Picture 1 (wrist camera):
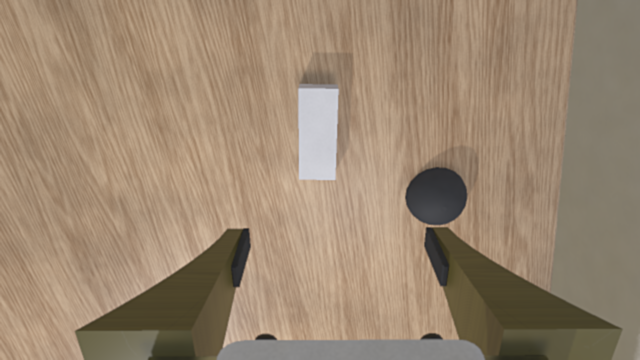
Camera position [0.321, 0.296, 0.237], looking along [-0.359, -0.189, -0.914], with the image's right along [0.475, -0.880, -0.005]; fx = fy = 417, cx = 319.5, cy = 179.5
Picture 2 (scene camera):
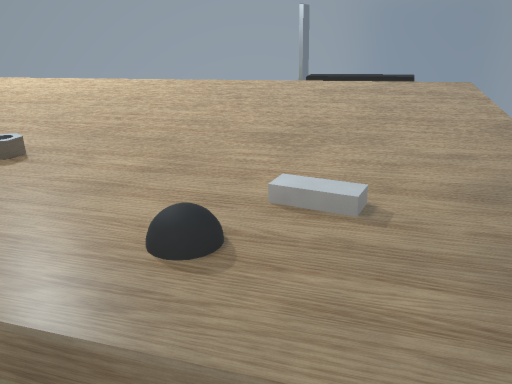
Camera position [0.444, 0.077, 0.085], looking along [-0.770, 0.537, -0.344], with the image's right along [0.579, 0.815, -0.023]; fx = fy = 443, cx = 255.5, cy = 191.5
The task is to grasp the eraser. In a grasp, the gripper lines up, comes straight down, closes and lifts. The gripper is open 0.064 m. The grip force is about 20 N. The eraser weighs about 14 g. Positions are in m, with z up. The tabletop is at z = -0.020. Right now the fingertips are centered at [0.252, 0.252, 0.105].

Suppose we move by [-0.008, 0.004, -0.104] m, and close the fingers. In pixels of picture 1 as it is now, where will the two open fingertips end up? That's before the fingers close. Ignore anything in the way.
[266, 153] and [373, 152]

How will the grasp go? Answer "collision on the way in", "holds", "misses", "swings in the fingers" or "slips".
misses
